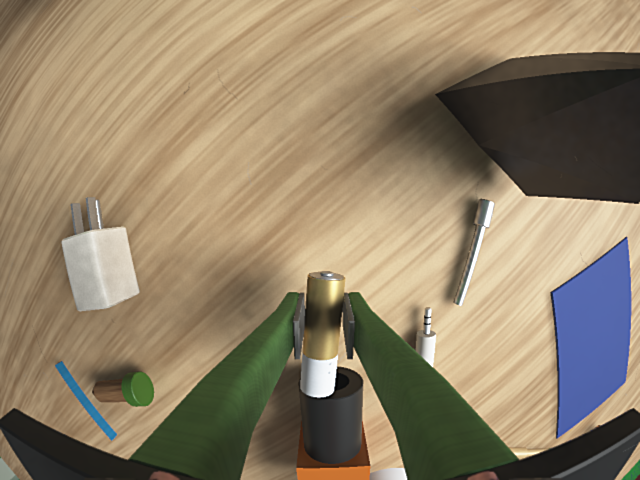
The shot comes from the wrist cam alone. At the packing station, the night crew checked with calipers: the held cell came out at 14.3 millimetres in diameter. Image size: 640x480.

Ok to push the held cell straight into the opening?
Not yet. Swing the held cell's tail end 6° to the left, pivoting on its tip. Move the held cell 6.2 mm to the right and 9.6 mm away from the viewer. Then guide it straight in.
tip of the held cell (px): [317, 388]
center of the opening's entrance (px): [330, 381]
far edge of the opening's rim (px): [330, 372]
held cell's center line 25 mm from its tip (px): [321, 336]
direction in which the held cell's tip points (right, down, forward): [-0.08, 0.99, 0.11]
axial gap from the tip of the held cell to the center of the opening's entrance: 2.5 mm
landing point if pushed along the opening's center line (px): [317, 393]
